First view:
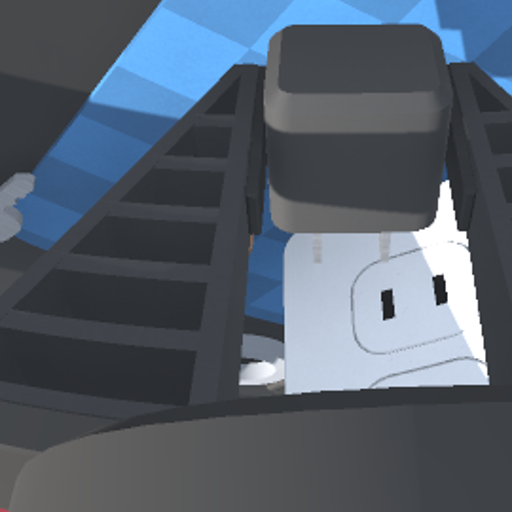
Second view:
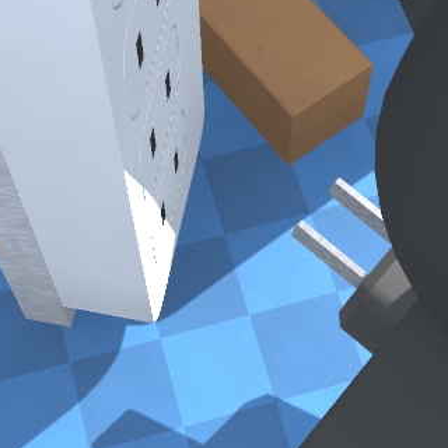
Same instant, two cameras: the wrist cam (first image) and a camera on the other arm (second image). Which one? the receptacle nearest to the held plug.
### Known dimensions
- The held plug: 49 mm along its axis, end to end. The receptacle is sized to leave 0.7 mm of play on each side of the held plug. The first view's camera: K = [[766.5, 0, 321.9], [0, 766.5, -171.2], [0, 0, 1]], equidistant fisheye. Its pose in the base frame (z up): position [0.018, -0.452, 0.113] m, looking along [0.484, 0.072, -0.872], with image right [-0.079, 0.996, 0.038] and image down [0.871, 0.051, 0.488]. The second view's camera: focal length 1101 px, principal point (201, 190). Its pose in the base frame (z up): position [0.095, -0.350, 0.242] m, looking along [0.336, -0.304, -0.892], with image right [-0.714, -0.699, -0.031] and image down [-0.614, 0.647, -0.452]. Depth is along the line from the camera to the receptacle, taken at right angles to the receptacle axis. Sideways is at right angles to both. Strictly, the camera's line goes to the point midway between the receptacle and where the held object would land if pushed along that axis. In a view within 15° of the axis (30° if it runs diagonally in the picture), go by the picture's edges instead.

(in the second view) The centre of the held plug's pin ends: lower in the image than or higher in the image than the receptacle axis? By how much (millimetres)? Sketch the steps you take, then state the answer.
Leading end at (314, 205), receptacle at (169, 187)
Gap along the axis ≈ 30.5 mm
Pushed straight in, it lands at (169, 181)
Its miss has a component of 6.2 px toward the top of the picture
Scale that way ≈ 4.77 px/mm
Offset = 6.2 / 4.77 = 1.3 mm
Final answer: 1.3 mm higher
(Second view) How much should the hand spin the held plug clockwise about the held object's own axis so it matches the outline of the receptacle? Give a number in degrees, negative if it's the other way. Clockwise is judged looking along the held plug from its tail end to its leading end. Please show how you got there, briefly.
Across its leading end, its midline runs from (293, 229) to (335, 182)
Matched to the receptacle, that would run from (293, 229) to (335, 182)
So it's rolled about 0°
Final answer: 0
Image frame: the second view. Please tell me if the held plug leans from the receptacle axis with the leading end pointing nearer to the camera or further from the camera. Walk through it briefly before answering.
If it were straight, the held plug would be seen about 89° from end-on
It's seen about 85° from end-on
Its tail end leans 89 - 85 = 4° nearer to the camera, so its leading end points further from the camera
Final answer: further
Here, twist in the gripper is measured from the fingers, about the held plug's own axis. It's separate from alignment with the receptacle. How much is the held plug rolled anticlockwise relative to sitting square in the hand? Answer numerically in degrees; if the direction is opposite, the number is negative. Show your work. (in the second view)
Across its leading end, its midline runs from (293, 229) to (335, 182)
Square in the fingers, that would run from (293, 229) to (335, 182)
So it's rolled about 0°
Final answer: 0
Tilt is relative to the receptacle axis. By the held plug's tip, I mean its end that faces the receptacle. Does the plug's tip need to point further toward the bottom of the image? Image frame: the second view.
Yes
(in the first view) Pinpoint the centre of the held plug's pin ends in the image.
(350, 252)
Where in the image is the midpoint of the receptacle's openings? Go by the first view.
(413, 297)
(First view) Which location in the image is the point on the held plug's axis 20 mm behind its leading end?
(353, 185)
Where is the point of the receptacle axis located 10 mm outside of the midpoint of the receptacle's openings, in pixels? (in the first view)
(395, 281)
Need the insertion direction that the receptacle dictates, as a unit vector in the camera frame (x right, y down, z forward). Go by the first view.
[0.47, 0.76, 0.45]
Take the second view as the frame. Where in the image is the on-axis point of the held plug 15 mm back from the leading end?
(371, 252)
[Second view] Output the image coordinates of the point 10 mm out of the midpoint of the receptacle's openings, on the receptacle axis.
(216, 195)
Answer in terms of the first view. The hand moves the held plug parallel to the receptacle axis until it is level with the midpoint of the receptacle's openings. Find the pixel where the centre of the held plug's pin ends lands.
(412, 304)
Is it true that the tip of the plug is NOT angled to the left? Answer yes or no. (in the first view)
no
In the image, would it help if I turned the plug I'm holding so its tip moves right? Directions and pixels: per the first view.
Yes
